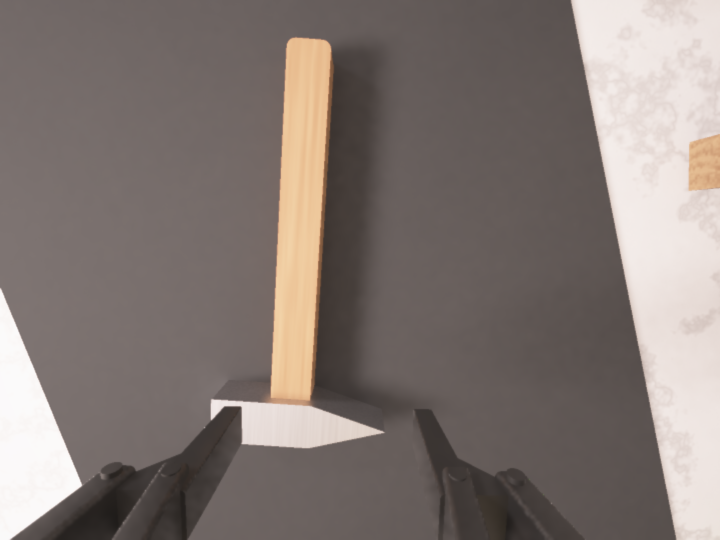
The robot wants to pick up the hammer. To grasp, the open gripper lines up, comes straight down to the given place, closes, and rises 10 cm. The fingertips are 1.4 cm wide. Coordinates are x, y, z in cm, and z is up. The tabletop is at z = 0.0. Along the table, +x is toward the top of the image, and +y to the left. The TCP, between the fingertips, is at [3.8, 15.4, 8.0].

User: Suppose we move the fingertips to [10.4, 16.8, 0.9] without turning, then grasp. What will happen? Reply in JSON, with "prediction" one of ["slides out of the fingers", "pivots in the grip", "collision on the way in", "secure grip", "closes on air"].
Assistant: {"prediction": "pivots in the grip"}

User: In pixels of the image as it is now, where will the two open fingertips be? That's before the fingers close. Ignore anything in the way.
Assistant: [256, 241] and [369, 243]

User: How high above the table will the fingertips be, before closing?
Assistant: 0.9 cm

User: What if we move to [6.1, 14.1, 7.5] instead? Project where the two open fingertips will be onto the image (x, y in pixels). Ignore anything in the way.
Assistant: [279, 359] and [446, 362]

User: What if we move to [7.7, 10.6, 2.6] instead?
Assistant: [369, 293] and [490, 296]
